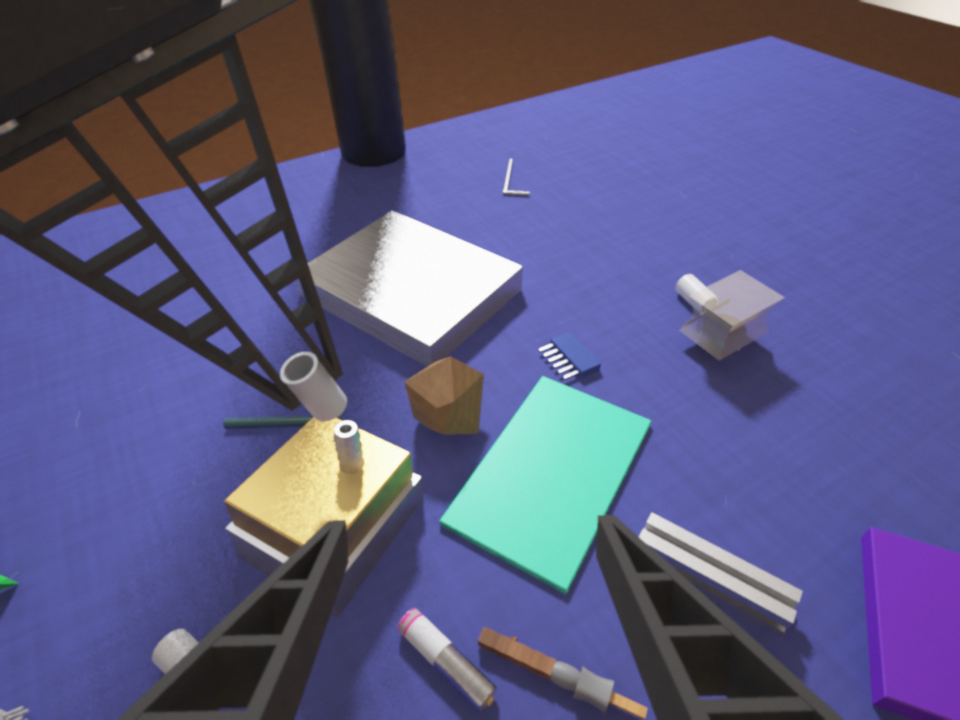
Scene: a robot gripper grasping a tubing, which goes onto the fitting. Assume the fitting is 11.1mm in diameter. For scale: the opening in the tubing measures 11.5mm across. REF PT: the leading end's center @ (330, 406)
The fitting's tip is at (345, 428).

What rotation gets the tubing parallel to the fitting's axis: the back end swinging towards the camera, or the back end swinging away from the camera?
Away
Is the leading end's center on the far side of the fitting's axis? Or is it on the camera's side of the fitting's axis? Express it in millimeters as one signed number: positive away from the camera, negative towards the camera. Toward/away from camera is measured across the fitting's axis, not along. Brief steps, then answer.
Leading end at (330, 406), fitting at (345, 428)
Gap along the axis ≈ 12.5 mm
Pushed straight on, it lands at (334, 428)
Its miss has a component of 2.8 px away from the camera
Scale that way ≈ 1.81 px/mm
Offset = 2.8 / 1.81 = 1.5 mm
Answer: 1.5
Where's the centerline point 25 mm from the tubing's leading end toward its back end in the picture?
(299, 368)
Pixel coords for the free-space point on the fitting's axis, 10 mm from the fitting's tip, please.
(342, 411)
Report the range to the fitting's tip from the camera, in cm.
24.5 cm
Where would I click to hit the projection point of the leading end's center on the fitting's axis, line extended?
(341, 407)
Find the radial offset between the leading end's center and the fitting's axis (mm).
4.6 mm
